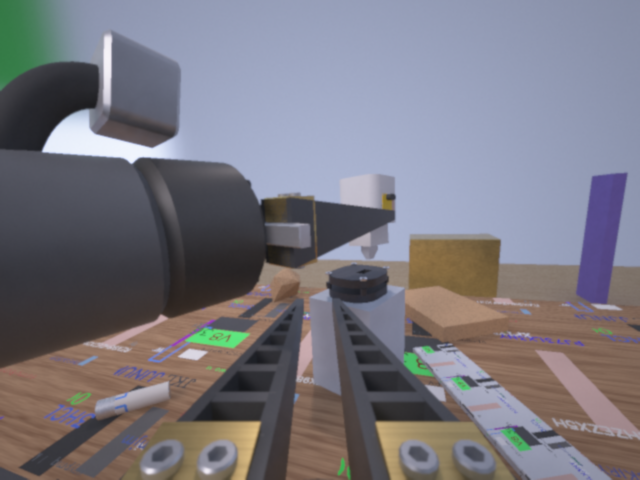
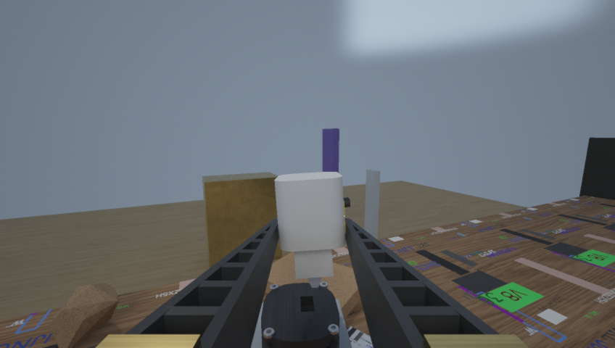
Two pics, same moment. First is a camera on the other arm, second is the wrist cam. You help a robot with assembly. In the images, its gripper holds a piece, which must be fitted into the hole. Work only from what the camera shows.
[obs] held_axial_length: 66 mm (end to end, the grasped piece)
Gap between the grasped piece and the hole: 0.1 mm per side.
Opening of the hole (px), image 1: (364, 271)
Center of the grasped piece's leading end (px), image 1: (369, 258)
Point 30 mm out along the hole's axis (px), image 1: (363, 236)
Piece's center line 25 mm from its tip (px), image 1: (368, 228)
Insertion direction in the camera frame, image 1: [0.04, 0.98, 0.19]
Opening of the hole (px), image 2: (307, 303)
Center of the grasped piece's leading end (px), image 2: (315, 284)
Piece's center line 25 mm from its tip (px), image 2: (312, 244)
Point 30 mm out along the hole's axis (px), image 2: (307, 256)
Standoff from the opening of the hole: 11.3 mm
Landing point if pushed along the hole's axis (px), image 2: (314, 301)
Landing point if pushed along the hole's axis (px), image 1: (369, 271)
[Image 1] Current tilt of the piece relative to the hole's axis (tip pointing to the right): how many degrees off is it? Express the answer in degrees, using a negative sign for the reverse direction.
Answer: 1
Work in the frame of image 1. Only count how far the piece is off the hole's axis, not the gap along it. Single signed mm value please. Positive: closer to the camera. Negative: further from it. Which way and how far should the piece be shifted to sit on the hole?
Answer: -1.3
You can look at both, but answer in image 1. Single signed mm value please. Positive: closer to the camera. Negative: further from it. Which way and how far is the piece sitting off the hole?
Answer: 1.3
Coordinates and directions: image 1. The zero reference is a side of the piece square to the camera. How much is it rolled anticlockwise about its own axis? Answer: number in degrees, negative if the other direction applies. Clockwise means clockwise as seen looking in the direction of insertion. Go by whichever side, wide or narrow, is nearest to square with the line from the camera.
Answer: -32
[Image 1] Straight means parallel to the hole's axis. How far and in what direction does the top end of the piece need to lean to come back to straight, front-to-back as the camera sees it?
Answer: 4° toward the camera
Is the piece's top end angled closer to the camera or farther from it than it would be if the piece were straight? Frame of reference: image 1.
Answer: It's angled farther from the camera.
